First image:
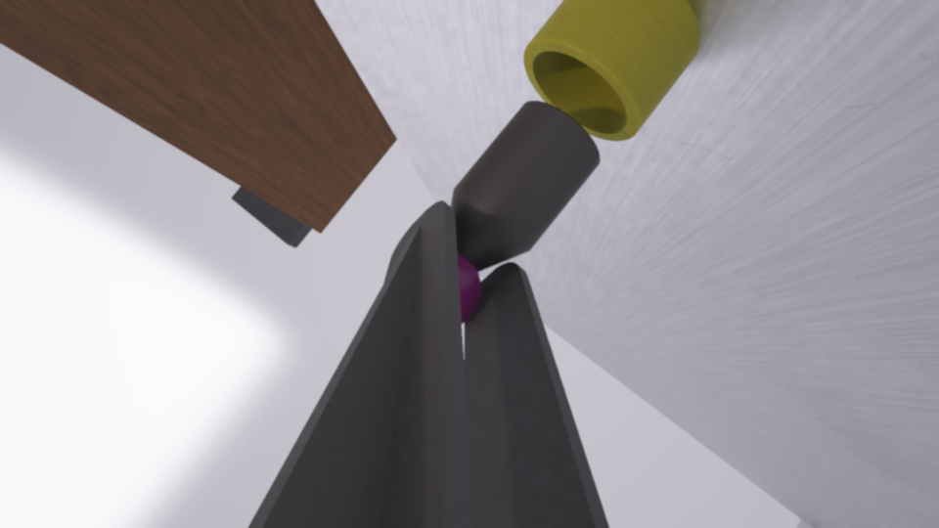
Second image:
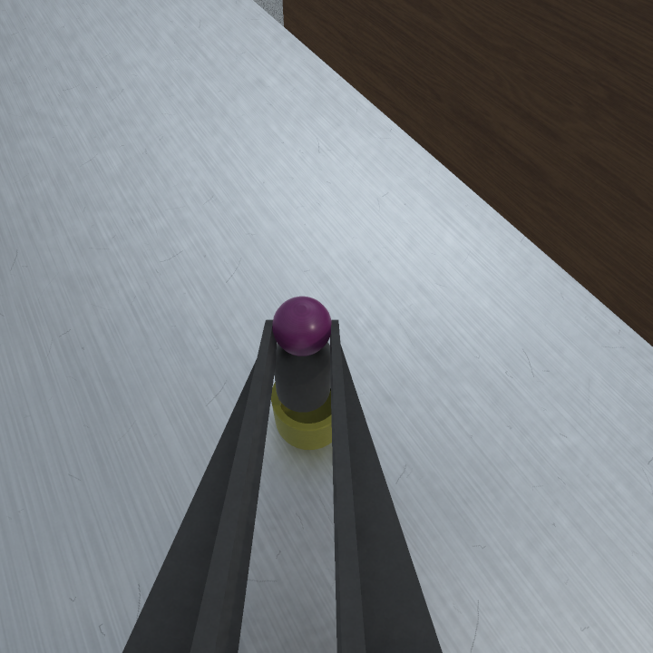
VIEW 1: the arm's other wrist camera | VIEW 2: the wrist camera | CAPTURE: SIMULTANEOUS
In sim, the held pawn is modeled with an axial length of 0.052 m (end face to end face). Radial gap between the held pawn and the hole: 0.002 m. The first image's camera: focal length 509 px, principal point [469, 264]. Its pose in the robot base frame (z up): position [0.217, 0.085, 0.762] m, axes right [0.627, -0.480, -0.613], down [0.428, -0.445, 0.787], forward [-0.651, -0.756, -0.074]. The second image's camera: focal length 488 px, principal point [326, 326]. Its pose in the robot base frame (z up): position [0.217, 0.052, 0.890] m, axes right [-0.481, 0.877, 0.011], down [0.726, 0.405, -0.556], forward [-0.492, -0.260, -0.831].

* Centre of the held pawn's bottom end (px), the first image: [561, 134]
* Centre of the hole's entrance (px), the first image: [578, 94]
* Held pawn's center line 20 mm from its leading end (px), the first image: [504, 204]
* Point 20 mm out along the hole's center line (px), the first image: [523, 164]
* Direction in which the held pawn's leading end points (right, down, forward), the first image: [0.63, -0.77, 0.08]
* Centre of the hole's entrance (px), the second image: [309, 394]
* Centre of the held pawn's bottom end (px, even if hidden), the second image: [303, 387]
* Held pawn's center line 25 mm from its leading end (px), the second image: [302, 354]
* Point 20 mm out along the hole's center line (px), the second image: [307, 370]
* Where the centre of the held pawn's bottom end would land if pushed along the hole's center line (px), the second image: [304, 398]
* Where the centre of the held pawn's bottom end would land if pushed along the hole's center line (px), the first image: [588, 100]

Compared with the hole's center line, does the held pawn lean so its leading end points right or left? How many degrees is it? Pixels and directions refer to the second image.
1 deg left

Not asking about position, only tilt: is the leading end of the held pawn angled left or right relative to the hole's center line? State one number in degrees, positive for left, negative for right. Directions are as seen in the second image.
1

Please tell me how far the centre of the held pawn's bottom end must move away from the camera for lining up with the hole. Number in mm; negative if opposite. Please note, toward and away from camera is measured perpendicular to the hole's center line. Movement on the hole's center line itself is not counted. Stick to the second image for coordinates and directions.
2

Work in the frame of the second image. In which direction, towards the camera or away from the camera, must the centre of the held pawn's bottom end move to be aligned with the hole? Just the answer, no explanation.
Away

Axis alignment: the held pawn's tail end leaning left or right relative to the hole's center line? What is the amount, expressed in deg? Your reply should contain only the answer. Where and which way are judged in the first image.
1 deg left
